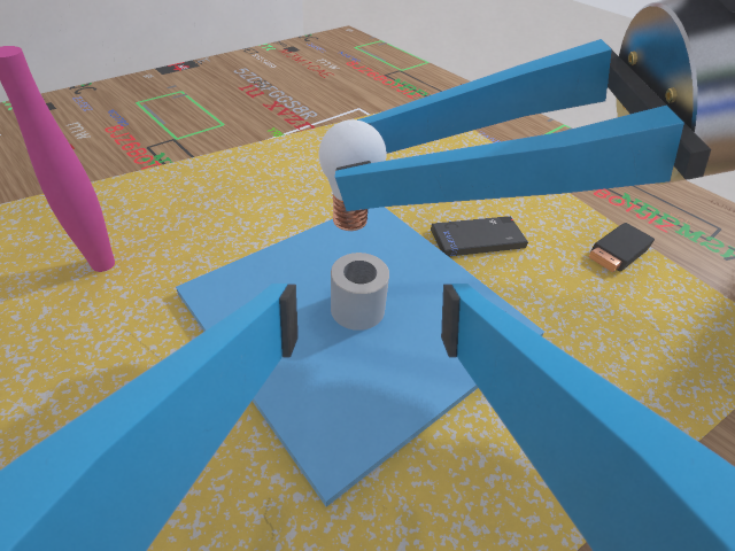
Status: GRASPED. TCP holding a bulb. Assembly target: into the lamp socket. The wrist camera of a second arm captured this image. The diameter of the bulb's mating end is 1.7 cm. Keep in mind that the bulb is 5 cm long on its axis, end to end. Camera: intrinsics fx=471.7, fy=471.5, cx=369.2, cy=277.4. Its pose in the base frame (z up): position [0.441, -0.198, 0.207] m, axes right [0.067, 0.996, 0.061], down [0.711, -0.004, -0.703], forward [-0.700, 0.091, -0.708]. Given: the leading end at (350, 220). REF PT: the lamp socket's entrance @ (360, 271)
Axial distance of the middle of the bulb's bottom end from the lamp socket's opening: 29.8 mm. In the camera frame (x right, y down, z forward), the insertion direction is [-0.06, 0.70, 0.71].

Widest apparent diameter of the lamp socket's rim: 34 px
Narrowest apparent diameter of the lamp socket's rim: 23 px
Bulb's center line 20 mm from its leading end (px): (351, 185)
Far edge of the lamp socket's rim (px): (360, 260)
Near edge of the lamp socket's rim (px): (359, 284)
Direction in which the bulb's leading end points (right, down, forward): [-0.06, 0.70, 0.71]
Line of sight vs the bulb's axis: 52°
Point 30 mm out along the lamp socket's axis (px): (363, 226)
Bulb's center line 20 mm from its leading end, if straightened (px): (351, 185)
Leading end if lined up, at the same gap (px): (363, 227)
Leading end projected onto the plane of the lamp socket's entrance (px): (348, 265)

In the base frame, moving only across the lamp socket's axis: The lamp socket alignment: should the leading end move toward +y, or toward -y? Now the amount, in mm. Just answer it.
6 mm +y

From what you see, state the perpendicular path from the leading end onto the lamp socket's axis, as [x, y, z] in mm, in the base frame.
[4.7, 6.1, 0.0]

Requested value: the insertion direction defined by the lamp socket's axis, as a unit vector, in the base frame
[0.00, 0.00, -1.00]

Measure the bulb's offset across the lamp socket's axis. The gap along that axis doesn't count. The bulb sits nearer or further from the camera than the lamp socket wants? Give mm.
Further, 4 mm.

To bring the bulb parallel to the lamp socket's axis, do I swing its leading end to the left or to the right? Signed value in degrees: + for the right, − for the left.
0

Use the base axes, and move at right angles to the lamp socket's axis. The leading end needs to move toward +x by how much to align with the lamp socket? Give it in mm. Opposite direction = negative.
5

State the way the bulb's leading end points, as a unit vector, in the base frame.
[0.00, 0.00, -1.00]
